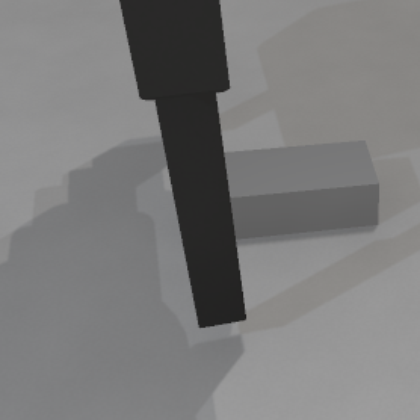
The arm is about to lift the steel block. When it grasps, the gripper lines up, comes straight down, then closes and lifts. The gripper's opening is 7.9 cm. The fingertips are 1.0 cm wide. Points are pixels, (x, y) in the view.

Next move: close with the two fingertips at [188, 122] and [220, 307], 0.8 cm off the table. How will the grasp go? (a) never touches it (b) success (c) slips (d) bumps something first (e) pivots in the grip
b
